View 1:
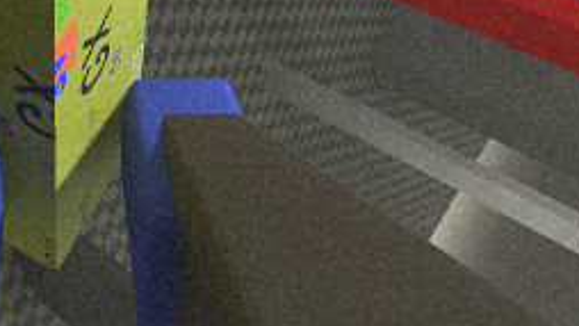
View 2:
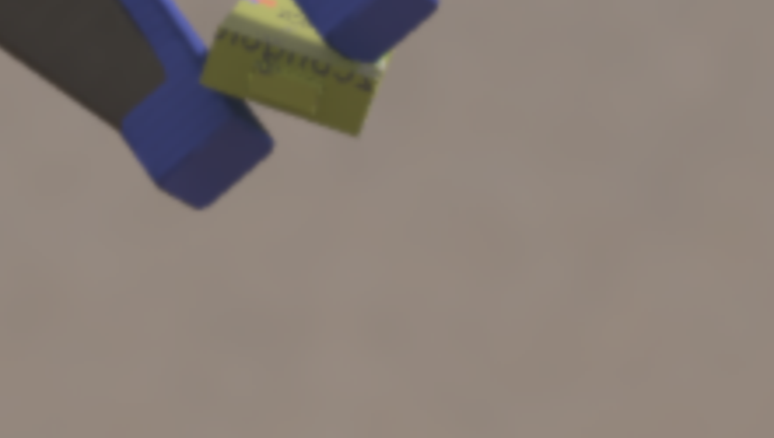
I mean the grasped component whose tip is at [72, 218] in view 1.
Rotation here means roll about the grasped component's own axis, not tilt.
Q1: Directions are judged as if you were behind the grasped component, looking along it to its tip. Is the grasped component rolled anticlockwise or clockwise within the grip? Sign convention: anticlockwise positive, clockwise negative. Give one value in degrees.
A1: -30

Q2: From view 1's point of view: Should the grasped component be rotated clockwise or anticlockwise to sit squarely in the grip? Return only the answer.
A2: anticlockwise

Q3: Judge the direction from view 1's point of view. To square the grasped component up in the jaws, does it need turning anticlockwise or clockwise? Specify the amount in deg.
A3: anticlockwise, 30°

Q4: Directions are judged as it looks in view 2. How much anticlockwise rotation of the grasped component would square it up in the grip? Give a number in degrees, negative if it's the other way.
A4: -30
